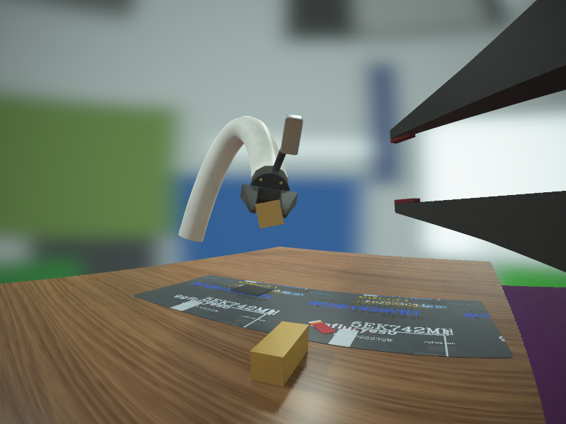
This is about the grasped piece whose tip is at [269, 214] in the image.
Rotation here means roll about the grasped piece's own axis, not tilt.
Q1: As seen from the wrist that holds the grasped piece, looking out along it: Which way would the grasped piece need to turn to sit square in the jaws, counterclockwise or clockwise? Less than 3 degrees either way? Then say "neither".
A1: Counterclockwise
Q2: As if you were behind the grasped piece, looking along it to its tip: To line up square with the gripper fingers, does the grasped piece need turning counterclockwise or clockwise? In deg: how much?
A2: Counterclockwise, 20 degrees
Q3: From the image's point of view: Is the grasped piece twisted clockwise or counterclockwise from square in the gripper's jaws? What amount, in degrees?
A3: Counterclockwise, 20 degrees
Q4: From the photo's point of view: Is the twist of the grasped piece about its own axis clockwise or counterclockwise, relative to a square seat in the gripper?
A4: Counterclockwise
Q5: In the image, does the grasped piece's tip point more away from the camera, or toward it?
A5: Toward
